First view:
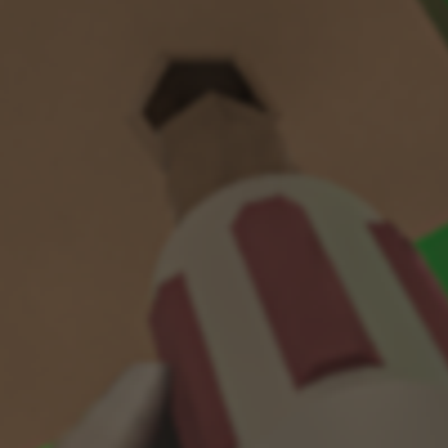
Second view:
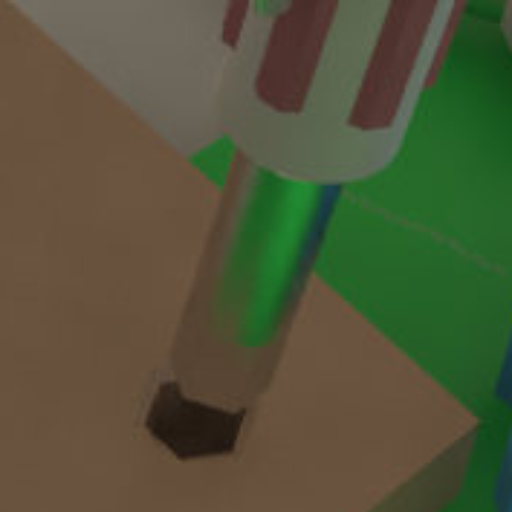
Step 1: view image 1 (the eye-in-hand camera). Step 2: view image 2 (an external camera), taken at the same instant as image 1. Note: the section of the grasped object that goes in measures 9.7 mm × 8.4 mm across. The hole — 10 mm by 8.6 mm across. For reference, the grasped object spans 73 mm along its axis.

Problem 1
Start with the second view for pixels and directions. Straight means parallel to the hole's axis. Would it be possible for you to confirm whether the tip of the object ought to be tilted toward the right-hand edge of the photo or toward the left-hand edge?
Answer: It ought to be tilted toward the right-hand edge.

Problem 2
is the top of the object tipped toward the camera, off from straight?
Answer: no

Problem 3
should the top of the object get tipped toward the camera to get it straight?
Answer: yes

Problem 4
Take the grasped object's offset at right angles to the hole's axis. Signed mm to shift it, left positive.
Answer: 1.4 mm

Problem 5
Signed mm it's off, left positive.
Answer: -1.4 mm

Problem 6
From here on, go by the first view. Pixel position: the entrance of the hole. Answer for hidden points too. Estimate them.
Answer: (202, 116)

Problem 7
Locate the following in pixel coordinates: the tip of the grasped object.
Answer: (216, 149)

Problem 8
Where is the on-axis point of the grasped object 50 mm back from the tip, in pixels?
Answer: (318, 385)

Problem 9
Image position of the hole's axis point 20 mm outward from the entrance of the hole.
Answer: (187, 218)

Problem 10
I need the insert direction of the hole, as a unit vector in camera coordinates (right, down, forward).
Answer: [-0.09, -0.39, 0.92]

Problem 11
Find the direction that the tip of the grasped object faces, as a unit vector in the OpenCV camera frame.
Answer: [-0.26, -0.28, 0.92]

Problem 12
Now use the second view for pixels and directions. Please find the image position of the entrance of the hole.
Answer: (196, 410)

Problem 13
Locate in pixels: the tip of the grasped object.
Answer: (217, 377)

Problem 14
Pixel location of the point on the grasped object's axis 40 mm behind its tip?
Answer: (324, 65)

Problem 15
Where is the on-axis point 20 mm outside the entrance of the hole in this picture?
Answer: (214, 290)

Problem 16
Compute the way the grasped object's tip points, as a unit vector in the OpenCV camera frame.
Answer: [-0.17, 0.64, 0.75]

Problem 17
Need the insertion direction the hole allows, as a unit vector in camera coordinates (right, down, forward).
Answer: [-0.02, 0.54, 0.84]

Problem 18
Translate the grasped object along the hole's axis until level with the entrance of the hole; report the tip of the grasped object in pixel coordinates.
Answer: (211, 412)

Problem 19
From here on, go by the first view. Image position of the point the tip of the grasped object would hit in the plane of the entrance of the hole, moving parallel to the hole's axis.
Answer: (220, 120)
